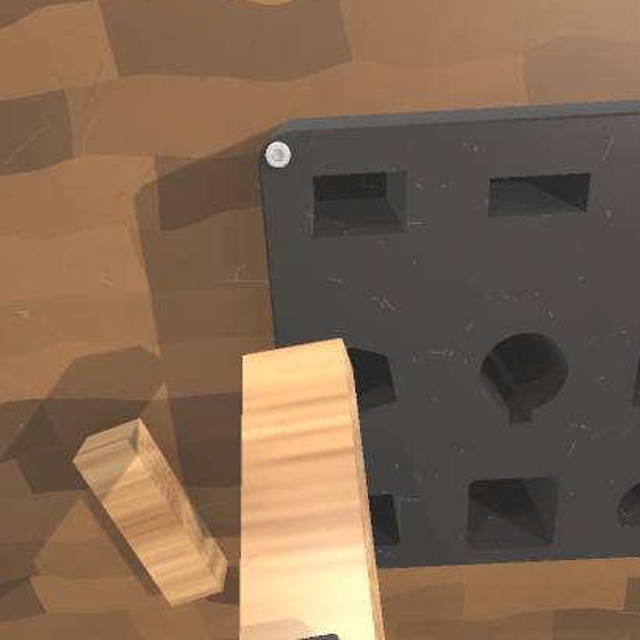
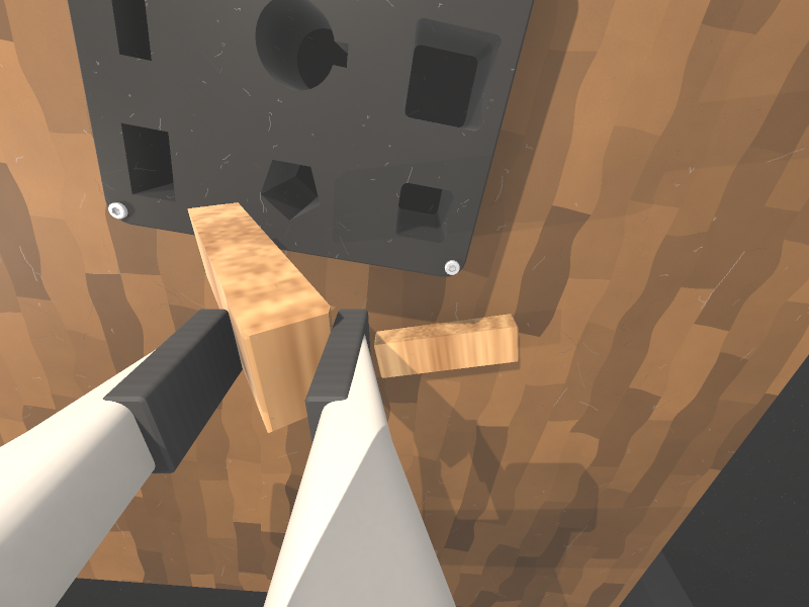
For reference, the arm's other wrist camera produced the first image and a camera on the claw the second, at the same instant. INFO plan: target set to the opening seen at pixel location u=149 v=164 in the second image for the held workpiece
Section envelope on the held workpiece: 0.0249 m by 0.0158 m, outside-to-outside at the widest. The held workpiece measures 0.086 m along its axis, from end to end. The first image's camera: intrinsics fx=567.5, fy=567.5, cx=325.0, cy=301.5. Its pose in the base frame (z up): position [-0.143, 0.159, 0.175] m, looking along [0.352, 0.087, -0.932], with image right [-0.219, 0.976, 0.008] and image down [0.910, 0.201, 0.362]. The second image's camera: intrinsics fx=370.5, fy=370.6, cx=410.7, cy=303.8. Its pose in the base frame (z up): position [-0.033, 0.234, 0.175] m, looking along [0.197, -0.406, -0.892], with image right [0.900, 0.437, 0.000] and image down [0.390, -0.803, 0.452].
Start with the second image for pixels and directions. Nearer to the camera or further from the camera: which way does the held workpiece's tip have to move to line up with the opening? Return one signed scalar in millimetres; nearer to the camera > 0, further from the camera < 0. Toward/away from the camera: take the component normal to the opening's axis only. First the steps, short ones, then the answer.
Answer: The second image: tip at [221, 239], opening at [149, 164]
The first image: tip at [299, 359], opening at [358, 205]
Let g be the gap along the axis, d the offset away from the second image's camera, and s the offset downward in the second image
s ≈ 32.0 mm
In the second image it looks -11.3 mm out along the axis: 0.56 g + 0.82 d - 0.13 s = -11.3
In the first image it looks 32.5 mm out along the axis: 0.21 g - 0.95 d + 0.23 s = 32.5
Solving: g = 19.6 mm, d = -22.1 mm
Answer: -22.1

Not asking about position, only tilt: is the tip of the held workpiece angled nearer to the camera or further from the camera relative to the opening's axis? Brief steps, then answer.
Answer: Tip at [221, 239]
50 mm back along its center line: [255, 297]
If it were straight, that would be at [126, 301]
The difference has a component of 90.2 px nearer to the camera
At about 3.62 px/mm, that's 90.2 / 3.62 = 24.9 mm
Its tail end leans asin(24.9 / 50) = 30° that way, so its tip points further from the camera
Answer: further

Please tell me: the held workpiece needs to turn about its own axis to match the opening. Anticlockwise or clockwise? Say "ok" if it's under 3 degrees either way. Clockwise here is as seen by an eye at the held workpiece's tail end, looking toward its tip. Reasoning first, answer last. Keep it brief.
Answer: Across its tip, its midline runs from [200, 243] to [242, 236]
Matched to the opening, that would run from [199, 239] to [242, 239]
So it's rolled about 10° anticlockwise
Answer: clockwise
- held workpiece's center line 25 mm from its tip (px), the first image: [304, 454]
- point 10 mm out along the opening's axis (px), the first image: [361, 213]
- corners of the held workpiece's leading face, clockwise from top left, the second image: [190, 210], [235, 204], [248, 264], [208, 273]
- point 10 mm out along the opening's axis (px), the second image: [131, 167]
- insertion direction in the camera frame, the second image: [0.00, -0.45, 0.89]
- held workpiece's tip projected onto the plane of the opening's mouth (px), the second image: [244, 225]
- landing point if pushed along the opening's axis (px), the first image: [301, 328]

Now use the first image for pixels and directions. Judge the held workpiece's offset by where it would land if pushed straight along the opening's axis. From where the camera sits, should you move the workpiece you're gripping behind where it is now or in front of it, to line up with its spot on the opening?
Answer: In front

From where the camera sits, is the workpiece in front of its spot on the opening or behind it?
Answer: behind
